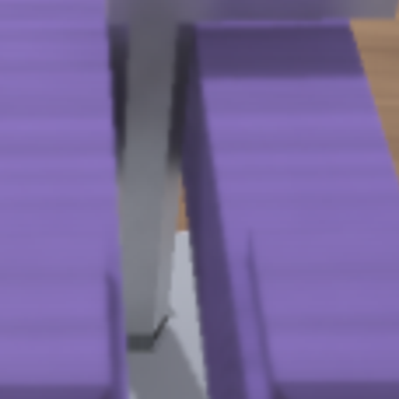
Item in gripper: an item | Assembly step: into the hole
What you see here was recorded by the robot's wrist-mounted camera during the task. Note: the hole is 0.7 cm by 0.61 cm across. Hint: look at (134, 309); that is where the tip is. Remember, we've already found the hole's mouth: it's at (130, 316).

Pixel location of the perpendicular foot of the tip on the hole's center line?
(131, 308)
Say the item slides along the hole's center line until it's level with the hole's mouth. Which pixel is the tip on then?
(133, 317)
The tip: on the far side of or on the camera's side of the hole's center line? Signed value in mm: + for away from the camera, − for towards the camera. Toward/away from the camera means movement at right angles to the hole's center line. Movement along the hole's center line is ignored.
-0.1
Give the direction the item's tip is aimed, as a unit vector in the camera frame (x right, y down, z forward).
[0.03, 0.58, 0.82]
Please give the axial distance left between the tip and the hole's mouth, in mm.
1.4 mm
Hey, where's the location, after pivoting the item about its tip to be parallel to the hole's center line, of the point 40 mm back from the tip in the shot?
(148, 31)
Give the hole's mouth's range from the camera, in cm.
14.6 cm
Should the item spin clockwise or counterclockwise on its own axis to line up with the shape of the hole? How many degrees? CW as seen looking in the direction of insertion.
0.0°
